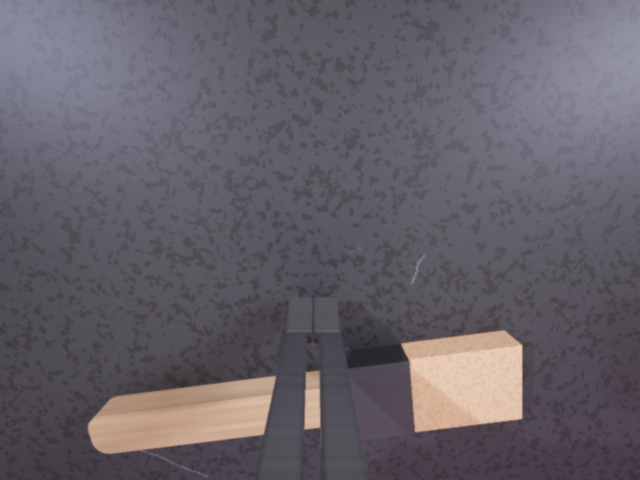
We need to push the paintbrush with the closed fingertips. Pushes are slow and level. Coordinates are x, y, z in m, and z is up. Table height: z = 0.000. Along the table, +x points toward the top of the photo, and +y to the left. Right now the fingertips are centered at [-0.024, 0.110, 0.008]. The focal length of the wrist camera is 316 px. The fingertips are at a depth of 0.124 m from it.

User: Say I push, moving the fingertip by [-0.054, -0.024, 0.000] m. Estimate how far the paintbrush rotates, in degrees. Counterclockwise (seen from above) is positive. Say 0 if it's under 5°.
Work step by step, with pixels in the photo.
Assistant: The push goes from [313, 303] to [369, 422].
In the photo, it goes mostly down.
The center of mass is at [334, 396].
The push's line passes right of the center of mass.
Pushing down, right of the center of mass, turns it clockwise.
Answer: -21
